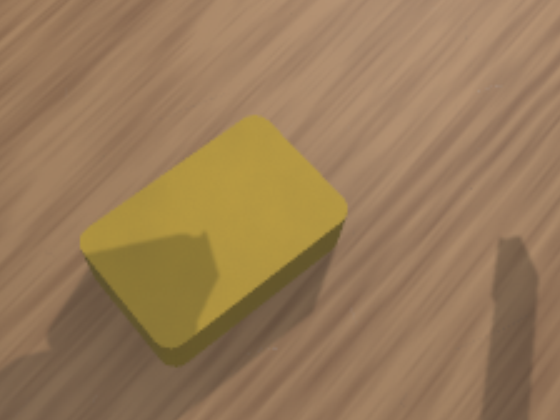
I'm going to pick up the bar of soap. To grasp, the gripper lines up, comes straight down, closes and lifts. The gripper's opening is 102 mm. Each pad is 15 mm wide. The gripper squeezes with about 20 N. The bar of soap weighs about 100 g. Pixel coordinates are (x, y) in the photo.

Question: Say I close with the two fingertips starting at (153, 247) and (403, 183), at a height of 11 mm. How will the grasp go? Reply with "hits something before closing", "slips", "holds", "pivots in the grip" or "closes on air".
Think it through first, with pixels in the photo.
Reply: Way in: a finger hits the bar of soap at (153, 247).
Answer: hits something before closing
